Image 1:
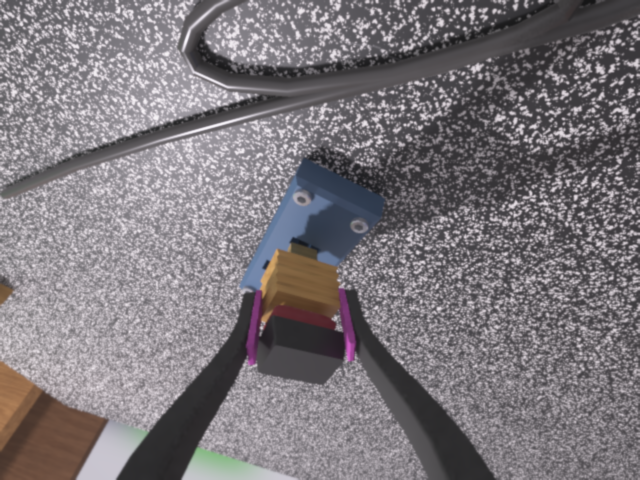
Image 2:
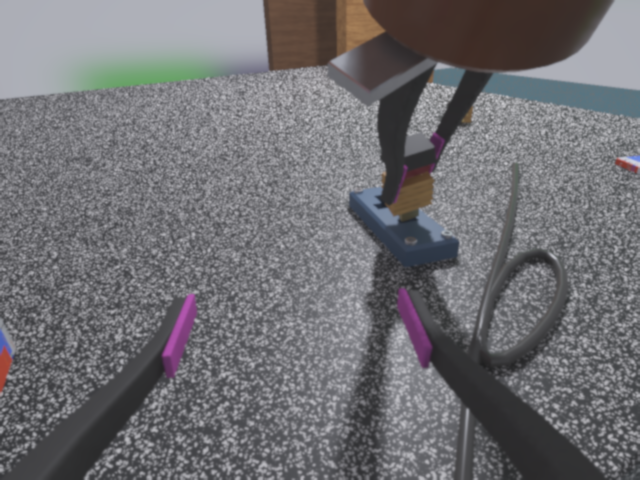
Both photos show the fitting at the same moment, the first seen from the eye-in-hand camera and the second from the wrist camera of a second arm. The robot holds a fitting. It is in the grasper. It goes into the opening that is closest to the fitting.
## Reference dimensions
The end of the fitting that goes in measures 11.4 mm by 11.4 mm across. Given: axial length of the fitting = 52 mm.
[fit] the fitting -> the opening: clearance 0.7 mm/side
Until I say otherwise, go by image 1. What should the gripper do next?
Tilt the fitting's tail end 13 degrees to the left and 15 degrees further from the camera, pivoting on its leading end. Shift the fitting 0.6 mm to the right. Then guide it straight in.
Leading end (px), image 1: (298, 255)
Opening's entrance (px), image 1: (301, 250)
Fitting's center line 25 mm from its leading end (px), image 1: (299, 301)
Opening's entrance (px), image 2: (405, 217)
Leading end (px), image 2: (406, 213)
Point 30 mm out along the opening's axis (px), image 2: (408, 171)
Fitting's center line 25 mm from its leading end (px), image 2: (407, 183)
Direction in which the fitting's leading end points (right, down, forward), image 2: [0.13, 0.66, 0.74]
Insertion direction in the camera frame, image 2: [0.04, 0.88, 0.48]
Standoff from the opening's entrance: 2.7 mm
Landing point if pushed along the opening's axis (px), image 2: (405, 217)
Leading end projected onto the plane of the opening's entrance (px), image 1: (300, 250)
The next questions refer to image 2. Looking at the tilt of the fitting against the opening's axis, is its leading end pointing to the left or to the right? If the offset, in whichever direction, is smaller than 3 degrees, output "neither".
neither
